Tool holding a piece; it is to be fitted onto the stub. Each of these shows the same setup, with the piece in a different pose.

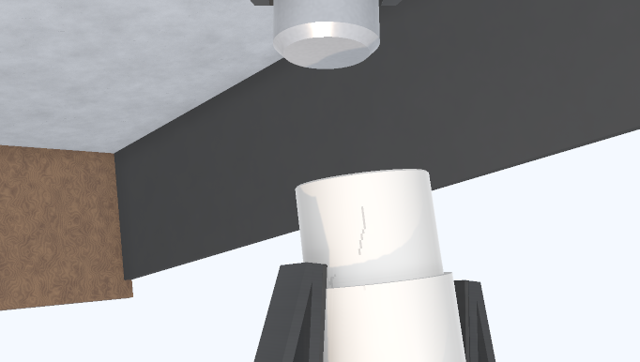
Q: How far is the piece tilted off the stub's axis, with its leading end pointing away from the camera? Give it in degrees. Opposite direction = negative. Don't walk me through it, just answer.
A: -4

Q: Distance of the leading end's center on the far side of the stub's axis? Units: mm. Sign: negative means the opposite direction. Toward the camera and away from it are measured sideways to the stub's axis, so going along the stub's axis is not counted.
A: 2

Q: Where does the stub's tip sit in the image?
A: [326, 53]

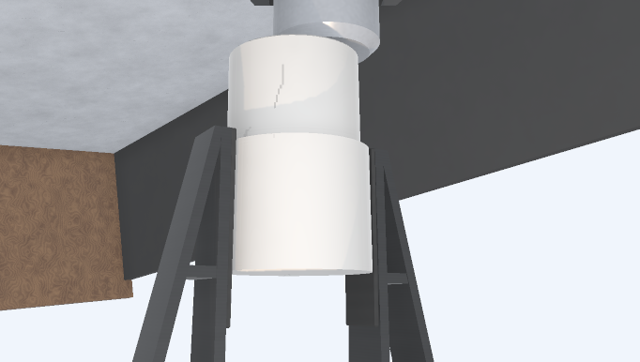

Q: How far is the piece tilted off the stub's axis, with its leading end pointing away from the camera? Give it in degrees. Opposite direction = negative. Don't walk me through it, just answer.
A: 0

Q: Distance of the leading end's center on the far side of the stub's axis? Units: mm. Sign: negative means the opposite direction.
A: 0

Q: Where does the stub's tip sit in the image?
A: [326, 53]

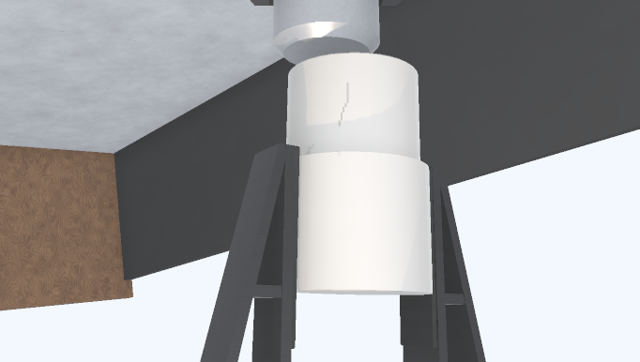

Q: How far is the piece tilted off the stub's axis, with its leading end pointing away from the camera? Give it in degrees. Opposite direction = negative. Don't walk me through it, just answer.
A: 1

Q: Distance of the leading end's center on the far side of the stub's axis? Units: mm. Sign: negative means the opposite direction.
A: 1

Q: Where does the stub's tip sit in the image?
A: [326, 53]

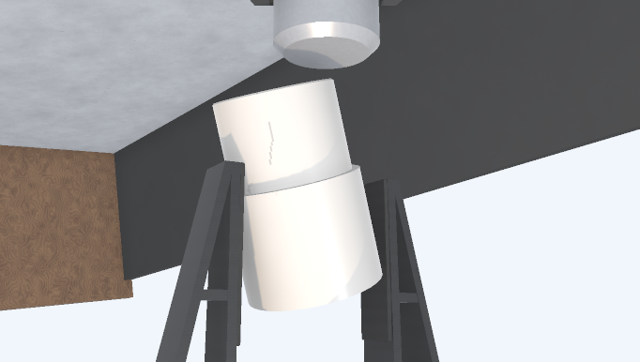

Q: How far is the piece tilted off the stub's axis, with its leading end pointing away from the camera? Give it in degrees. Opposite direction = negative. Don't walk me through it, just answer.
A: -17

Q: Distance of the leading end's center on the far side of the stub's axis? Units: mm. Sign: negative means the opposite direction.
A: 7

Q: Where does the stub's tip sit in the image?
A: [326, 53]

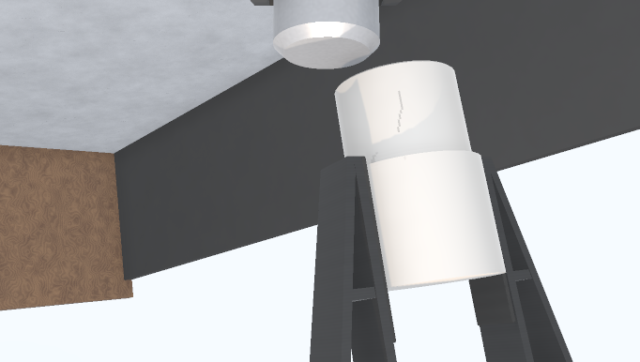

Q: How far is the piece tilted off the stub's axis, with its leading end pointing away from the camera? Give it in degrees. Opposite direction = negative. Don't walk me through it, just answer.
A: 1

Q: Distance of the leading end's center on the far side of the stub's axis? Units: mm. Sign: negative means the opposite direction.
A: 11

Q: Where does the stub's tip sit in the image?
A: [326, 53]

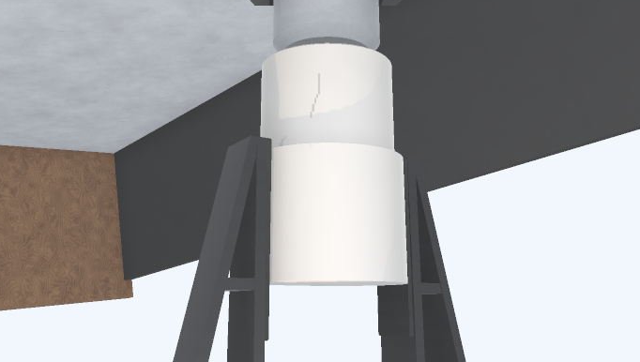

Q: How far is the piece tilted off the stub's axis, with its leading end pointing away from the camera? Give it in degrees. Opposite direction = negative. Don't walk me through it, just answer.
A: 0

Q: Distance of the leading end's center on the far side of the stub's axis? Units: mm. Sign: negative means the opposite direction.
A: 0

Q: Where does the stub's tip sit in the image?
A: [326, 53]
